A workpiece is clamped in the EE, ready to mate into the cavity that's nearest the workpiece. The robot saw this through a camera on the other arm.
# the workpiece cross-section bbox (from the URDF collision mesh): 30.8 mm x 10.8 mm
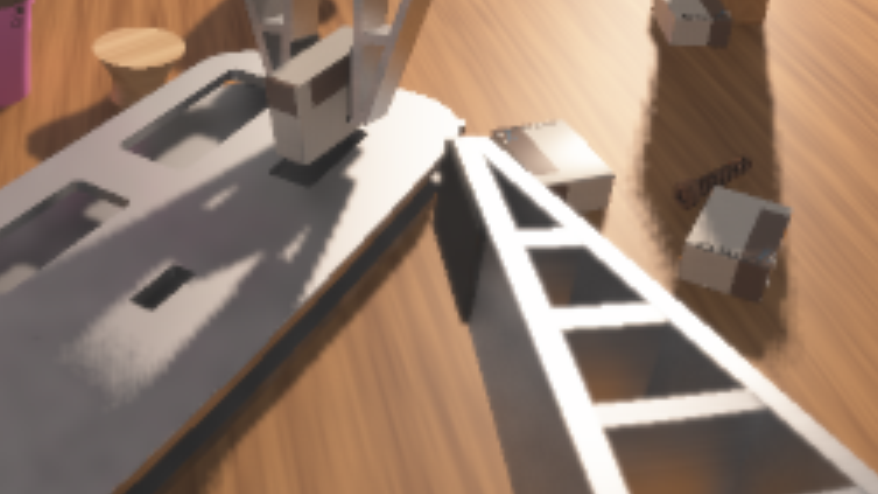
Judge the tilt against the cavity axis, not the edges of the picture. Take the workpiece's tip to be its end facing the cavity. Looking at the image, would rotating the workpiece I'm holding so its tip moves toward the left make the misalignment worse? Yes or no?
No

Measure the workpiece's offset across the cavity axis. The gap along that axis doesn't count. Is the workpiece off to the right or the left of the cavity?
It's off to the right.

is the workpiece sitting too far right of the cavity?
yes

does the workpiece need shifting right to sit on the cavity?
no

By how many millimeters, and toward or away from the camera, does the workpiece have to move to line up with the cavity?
6 mm toward the camera.

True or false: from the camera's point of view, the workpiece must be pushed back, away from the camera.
False

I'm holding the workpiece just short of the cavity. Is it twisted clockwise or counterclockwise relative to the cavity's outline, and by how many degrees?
Clockwise, 13 degrees.

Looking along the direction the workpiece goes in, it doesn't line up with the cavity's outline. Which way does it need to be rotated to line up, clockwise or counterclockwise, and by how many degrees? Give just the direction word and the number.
counterclockwise 13

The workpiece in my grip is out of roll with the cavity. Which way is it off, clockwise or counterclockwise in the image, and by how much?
Clockwise, by 13°.

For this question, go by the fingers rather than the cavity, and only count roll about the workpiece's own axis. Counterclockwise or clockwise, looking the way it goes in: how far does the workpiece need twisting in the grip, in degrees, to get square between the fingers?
counterclockwise, 15 degrees

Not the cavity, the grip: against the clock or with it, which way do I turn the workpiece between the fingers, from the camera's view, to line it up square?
against

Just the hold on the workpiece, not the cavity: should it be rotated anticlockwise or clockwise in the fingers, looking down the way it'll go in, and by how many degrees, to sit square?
Anticlockwise, 15°
